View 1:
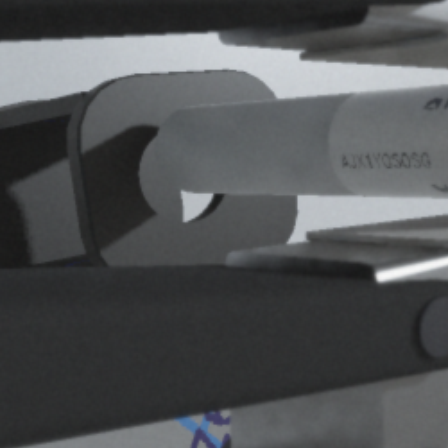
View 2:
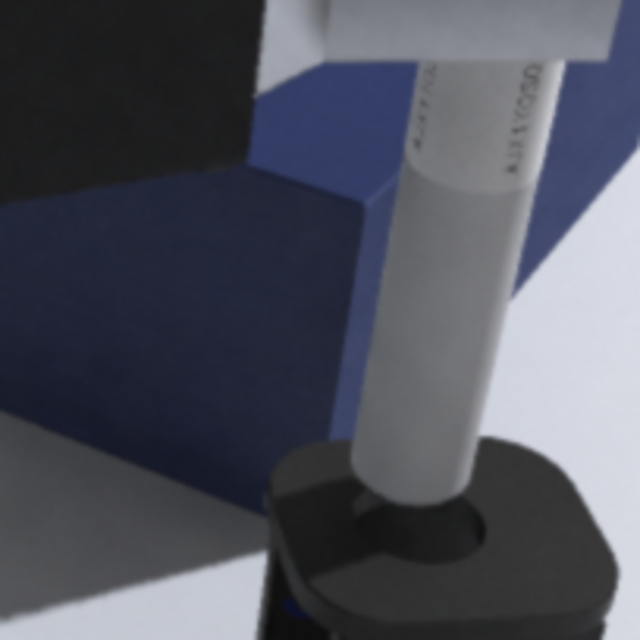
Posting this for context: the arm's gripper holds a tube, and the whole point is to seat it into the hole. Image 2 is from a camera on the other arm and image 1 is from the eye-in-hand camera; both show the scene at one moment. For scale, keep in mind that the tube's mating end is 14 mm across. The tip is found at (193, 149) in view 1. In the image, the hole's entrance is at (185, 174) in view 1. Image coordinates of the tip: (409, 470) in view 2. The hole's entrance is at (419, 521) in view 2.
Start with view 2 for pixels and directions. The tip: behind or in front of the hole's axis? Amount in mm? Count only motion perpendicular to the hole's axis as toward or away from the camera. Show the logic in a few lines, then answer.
View 2: tip at (409, 470), hole at (419, 521)
View 1: tip at (193, 149), hole at (185, 174)
Let g be the gap along the axis, d the offset away from view 2's camera, and s the offset to the right in view 2
s ≈ -2.3 mm
In view 2 it looks 5.6 mm out along the axis: 0.8 g + 0.6 d = 5.6
In view 1 it looks -3.9 mm across the axis (down is positive): -0.94 d + 0.35 s = -3.9
Solving: g = 4.5 mm, d = 3.3 mm
Answer: behind, 3.3 mm
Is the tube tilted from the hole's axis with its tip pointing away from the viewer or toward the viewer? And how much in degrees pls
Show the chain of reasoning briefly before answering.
If it were straight, the tube would be seen about 55° from end-on
It's seen about 51° from end-on
Its back end leans 55 - 51 = 4° toward the viewer, so its tip points away from the viewer
Answer: away, 4°
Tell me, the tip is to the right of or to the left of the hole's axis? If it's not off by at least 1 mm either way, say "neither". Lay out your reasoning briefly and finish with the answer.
Tip at (409, 470), hole at (419, 521)
Gap along the axis ≈ 4.5 mm
Pushed straight in, it lands at (403, 501)
Its miss has a component of 19.4 px to the left
Scale that way ≈ 8.57 px/mm
Offset = 19.4 / 8.57 = 2.3 mm
Answer: left
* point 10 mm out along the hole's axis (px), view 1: (221, 170)
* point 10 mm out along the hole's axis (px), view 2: (433, 452)
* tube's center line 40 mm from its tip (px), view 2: (468, 176)
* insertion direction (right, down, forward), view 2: [-0.09, 0.81, 0.58]
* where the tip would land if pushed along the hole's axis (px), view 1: (177, 151)
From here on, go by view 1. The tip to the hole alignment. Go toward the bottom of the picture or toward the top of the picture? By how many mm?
down, 3.9 mm
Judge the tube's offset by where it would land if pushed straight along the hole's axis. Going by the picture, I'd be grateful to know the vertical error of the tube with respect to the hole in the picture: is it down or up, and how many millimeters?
Up, 3.9 mm
